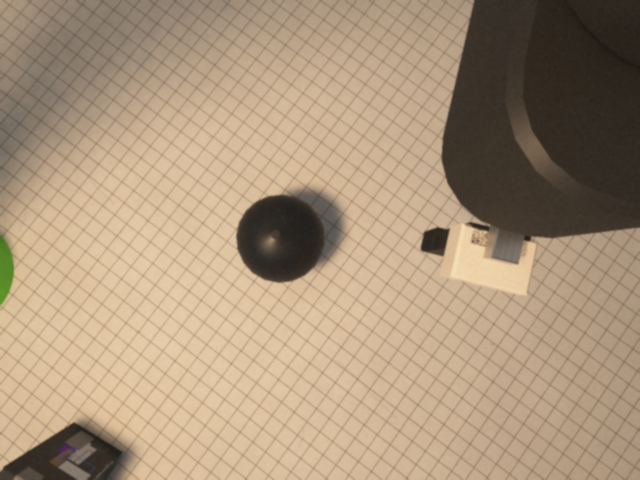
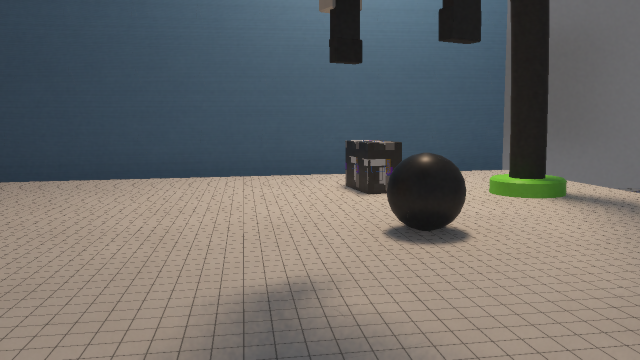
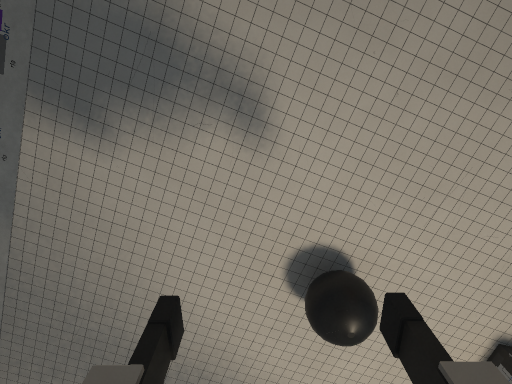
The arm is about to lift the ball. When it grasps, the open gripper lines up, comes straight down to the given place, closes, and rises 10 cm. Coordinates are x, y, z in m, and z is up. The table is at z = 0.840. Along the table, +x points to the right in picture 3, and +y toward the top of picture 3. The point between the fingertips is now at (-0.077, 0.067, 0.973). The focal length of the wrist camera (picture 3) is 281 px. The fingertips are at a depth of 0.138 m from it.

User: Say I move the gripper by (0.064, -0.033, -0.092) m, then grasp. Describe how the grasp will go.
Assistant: The fingers miss it, and close on air.
